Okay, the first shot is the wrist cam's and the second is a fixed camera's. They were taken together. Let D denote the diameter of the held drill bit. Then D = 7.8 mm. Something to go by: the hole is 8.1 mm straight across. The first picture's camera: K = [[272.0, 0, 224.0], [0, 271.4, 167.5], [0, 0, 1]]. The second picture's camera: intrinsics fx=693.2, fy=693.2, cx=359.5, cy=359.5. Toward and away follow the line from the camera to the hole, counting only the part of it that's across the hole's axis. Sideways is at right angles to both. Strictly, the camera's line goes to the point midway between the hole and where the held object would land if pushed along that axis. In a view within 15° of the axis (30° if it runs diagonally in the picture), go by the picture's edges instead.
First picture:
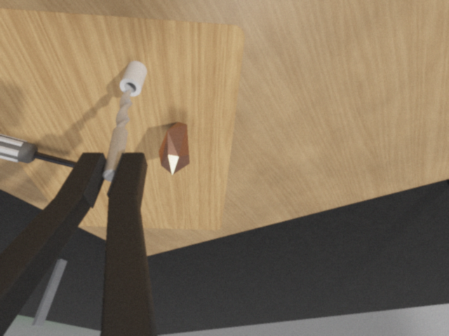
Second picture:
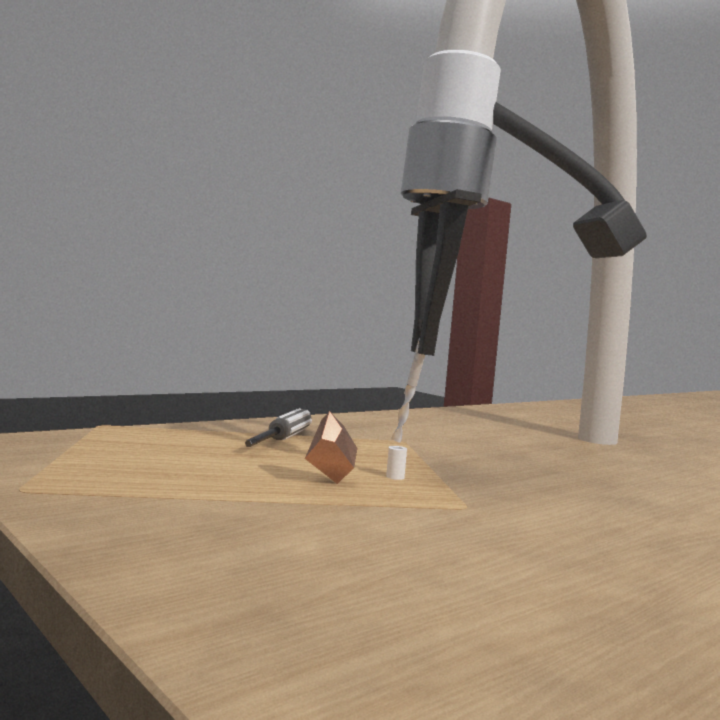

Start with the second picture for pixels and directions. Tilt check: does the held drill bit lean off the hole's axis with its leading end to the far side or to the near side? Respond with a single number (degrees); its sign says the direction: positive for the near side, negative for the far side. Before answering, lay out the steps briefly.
If it were straight, the held drill bit would be seen about 79° from end-on
It's seen about 72° from end-on
Its rear end leans 79 - 72 = 7° to the near side, so its leading end points to the far side
=> -7
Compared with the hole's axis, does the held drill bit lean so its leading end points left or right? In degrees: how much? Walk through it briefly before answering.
Leading end at (396, 440)
50 mm back along its center line: (413, 378)
If it were straight, that would be at (401, 375)
The difference has a component of 11.8 px right
At about 1.34 px/mm, that's 11.8 / 1.34 = 8.8 mm
Its rear end leans asin(8.8 / 50) = 10° that way, so its leading end points left
=> Left, 10 degrees
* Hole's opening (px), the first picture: (130, 87)
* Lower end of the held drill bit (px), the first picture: (127, 94)
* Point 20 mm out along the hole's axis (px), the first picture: (123, 105)
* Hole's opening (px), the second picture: (397, 447)
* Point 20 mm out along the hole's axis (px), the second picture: (400, 422)
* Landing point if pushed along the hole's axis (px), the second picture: (395, 447)
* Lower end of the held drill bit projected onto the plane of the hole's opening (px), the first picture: (129, 89)
